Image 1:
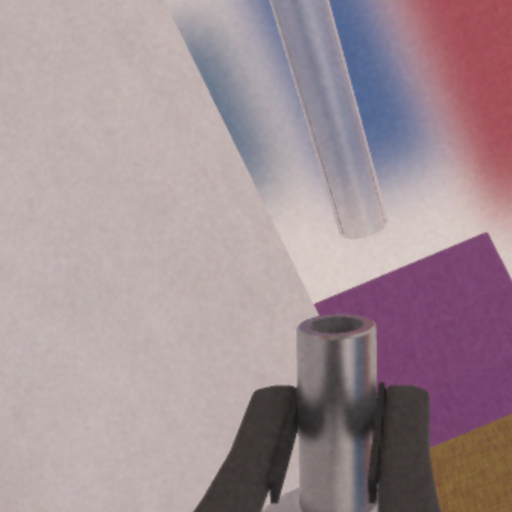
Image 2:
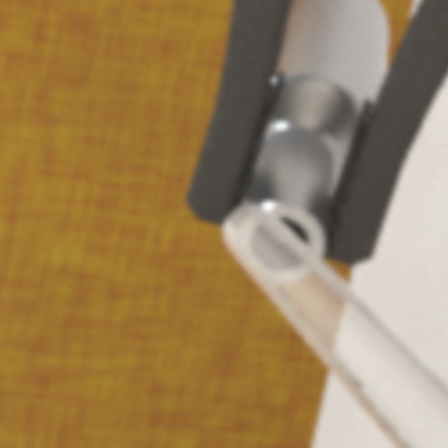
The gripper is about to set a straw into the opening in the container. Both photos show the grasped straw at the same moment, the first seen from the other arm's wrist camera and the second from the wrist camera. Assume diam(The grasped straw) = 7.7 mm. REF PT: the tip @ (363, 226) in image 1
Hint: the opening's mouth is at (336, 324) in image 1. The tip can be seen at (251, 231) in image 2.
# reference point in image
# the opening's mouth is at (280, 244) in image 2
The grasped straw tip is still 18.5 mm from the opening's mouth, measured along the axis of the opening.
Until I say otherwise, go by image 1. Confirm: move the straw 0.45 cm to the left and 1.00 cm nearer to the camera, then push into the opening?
No. That move goes the wrong way. Tilt the straw's tail end 14° to the right and 16° further from the camera, pivoting on its tip. Shift the straw 0.45 cm to the left and 1.00 cm further from the camera. Then push it straight in.
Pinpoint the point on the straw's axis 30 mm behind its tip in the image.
(310, 38)
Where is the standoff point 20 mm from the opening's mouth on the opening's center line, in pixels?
(334, 206)
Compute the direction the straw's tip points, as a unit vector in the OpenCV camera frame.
[0.21, 0.90, 0.39]
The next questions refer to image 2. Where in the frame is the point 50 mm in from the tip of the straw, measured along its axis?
(343, 329)
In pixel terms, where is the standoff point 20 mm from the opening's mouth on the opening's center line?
(268, 307)
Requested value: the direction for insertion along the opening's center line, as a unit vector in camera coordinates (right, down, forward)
[0.04, -0.28, 0.96]
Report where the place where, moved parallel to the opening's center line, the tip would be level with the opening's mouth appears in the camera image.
(263, 178)
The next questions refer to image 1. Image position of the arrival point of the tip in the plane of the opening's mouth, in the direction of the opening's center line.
(364, 343)
